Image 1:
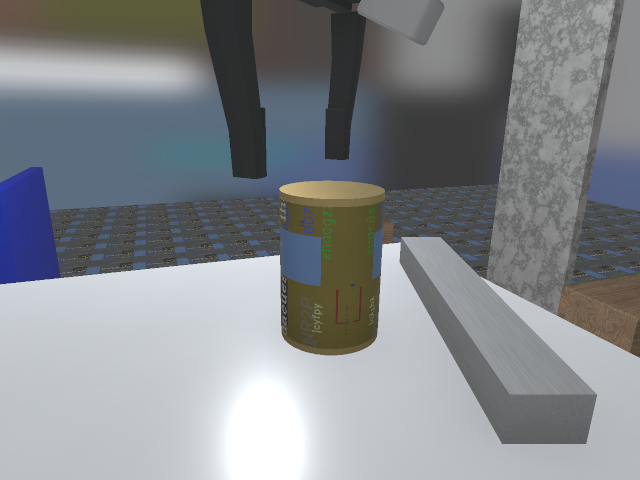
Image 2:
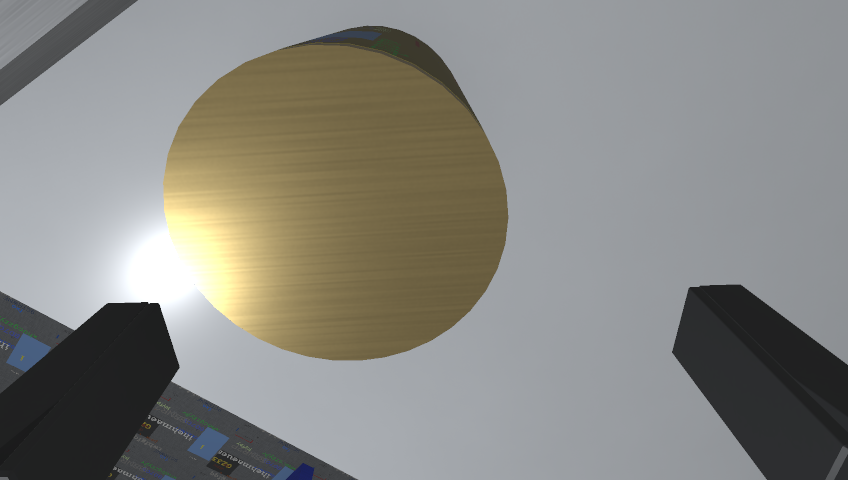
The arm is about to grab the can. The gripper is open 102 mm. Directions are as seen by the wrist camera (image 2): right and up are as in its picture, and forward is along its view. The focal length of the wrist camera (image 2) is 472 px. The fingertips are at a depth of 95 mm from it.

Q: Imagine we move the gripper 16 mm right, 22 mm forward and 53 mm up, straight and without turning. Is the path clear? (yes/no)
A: no

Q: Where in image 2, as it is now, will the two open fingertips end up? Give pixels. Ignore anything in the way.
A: (284, 104) and (694, 92)

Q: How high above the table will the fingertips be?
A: 83 mm
